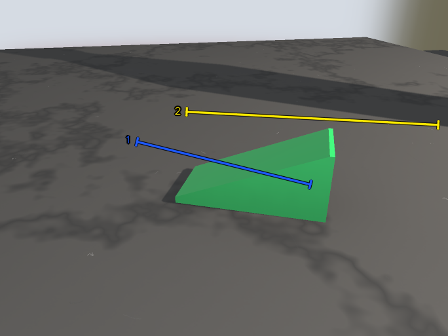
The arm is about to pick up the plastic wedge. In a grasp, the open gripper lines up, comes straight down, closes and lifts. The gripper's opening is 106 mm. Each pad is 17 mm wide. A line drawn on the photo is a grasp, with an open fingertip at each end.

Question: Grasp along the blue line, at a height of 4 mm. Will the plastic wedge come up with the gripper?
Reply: No.
